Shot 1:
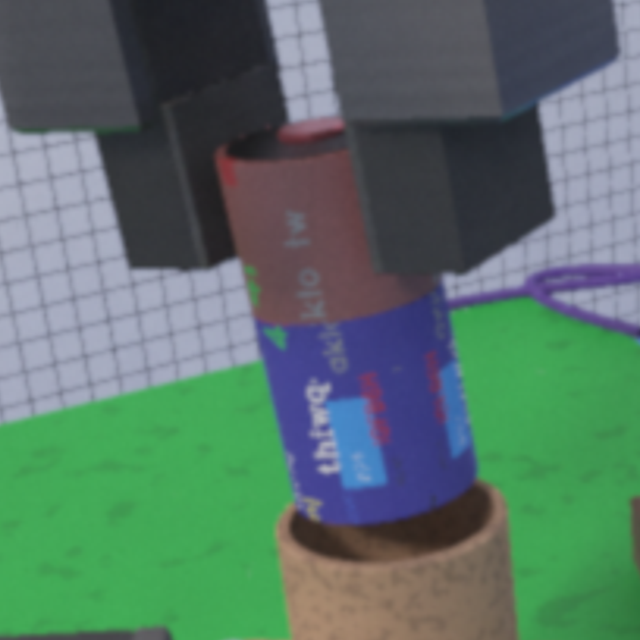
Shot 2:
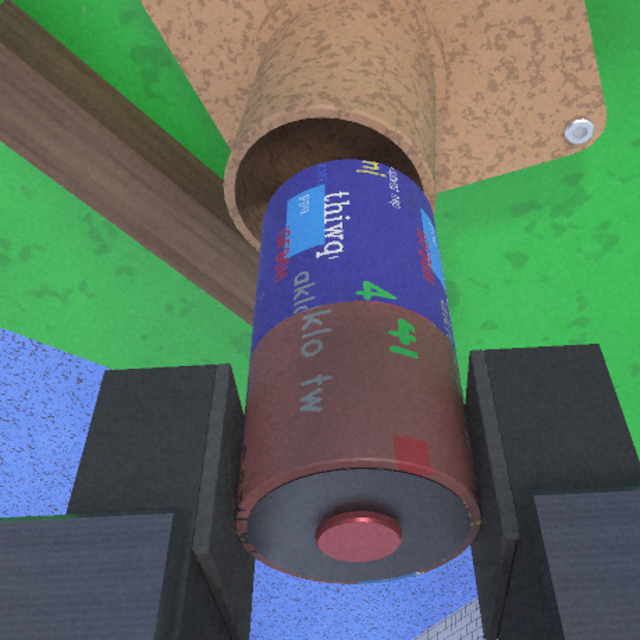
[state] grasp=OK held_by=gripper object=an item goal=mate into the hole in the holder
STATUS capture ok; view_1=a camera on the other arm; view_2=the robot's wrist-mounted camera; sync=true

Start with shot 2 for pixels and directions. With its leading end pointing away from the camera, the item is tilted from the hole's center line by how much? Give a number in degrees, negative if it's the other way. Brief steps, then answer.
If it were straight, the item would be seen about 40° from end-on
It's seen about 39° from end-on
Its rear end leans 40 - 39 = 1° nearer to the camera, so its leading end points further from the camera
So: 1

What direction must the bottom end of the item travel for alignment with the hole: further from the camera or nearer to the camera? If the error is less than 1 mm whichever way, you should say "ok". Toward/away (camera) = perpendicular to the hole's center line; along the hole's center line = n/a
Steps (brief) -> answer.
Shot 2: leading end at (348, 230), hole at (328, 201)
Shot 1: leading end at (387, 486), hole at (392, 514)
Let g be the gap along the axis, d the offset away from shot 2's camera, and s the offset to the right in shot 2
s ≈ 3.6 mm
In shot 2 it looks 3.8 mm out along the axis: 0.61 g + 0.79 d - 0.02 s = 3.8
In shot 1 it looks 4.0 mm out along the axis: 0.9 g + 0.31 d + 0.31 s = 4.0
Solving: g = 2.1 mm, d = 3.3 mm
So: Nearer

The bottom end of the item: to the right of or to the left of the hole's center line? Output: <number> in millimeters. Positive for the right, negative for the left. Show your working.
Leading end at (348, 230), hole at (328, 201)
Gap along the axis ≈ 2.1 mm
Pushed straight in, it lands at (349, 221)
Its miss has a component of 23.4 px to the right
Scale that way ≈ 6.59 px/mm
Offset = 23.4 / 6.59 = 3.6 mm
So: 3.6

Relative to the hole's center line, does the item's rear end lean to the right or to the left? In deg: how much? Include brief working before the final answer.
Leading end at (348, 230)
50 mm back along its center line: (358, 531)
If it were straight, that would be at (313, 532)
The difference has a component of 44.7 px to the right
At about 9.49 px/mm, that's 44.7 / 9.49 = 4.7 mm
Its rear end leans asin(4.7 / 50) = 5° that way, so its leading end points to the left
So: Right, 5°
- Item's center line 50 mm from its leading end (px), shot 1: (314, 135)
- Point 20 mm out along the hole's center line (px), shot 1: (376, 381)
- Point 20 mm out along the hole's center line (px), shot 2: (314, 294)
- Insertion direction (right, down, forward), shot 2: [0.08, -0.72, 0.69]
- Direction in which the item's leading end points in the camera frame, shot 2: [-0.02, -0.71, 0.70]
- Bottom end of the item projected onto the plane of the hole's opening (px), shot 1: (389, 499)
